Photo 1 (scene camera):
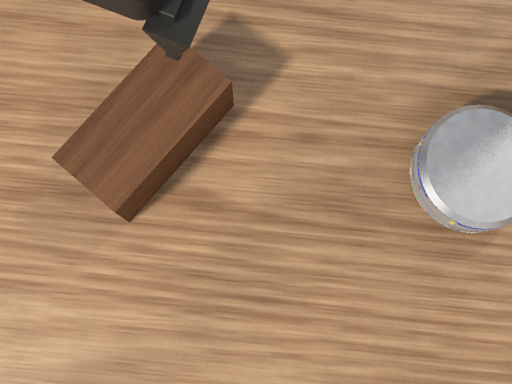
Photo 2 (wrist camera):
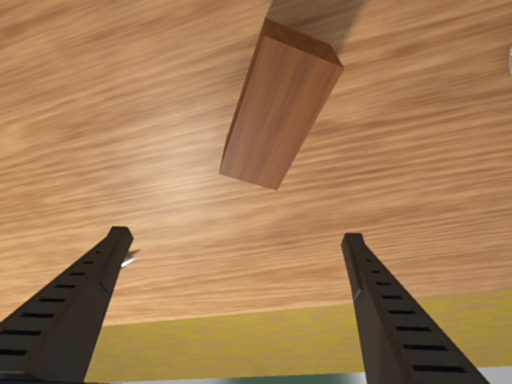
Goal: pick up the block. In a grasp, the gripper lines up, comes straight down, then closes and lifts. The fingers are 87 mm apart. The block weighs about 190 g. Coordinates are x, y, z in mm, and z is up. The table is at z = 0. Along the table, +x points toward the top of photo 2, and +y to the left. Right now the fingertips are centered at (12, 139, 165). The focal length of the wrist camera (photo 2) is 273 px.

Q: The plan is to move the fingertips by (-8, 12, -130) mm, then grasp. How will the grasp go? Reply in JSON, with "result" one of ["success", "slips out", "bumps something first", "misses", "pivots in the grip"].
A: {"result": "bumps something first"}

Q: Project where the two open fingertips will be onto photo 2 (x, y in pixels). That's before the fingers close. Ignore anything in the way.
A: (180, 109) and (291, 111)
